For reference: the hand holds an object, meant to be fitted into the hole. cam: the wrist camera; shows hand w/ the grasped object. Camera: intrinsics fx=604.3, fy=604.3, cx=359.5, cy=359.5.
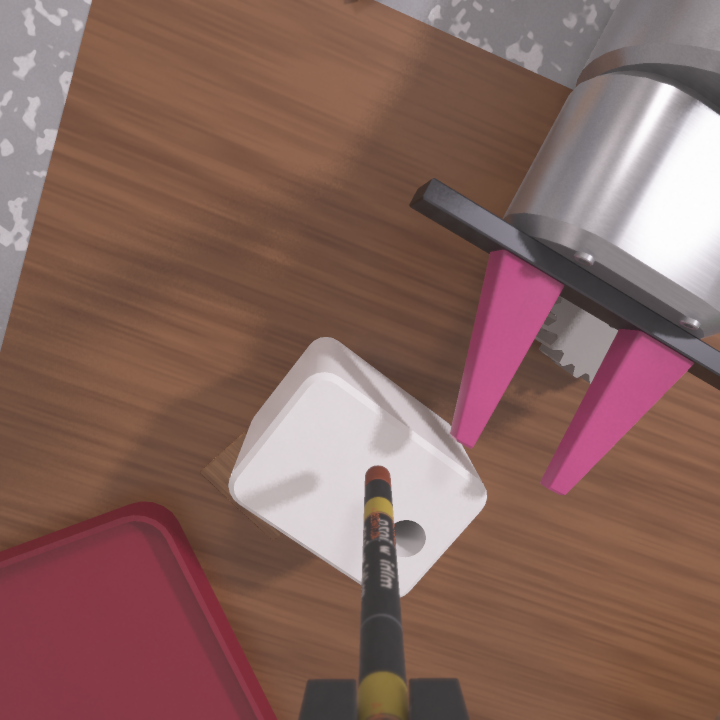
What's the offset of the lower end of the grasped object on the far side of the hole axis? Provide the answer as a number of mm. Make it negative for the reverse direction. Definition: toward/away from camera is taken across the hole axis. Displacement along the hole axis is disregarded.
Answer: -31.5
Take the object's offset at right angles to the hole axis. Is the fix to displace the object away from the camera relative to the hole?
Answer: Yes
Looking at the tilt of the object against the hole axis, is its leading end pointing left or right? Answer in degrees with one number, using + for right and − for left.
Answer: 3
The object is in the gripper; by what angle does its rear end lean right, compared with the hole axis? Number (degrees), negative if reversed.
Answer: -3
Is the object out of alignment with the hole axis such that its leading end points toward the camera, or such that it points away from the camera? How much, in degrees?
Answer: away, 3°
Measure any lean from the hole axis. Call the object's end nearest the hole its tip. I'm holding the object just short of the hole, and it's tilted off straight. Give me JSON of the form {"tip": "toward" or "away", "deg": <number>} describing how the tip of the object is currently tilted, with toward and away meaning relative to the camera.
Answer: {"tip": "away", "deg": 3}
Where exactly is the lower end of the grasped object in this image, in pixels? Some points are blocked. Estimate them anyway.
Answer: (377, 476)
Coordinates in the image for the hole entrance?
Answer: (405, 538)
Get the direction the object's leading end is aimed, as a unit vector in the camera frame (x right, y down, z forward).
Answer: [0.02, -0.20, 0.98]
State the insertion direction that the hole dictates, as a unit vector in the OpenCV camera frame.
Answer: [-0.04, -0.24, 0.97]
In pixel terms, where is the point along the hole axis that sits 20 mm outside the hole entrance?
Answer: (413, 575)
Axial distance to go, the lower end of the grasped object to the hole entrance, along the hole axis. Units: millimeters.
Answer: 17.2 mm
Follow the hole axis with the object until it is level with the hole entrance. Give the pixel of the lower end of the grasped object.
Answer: (373, 452)
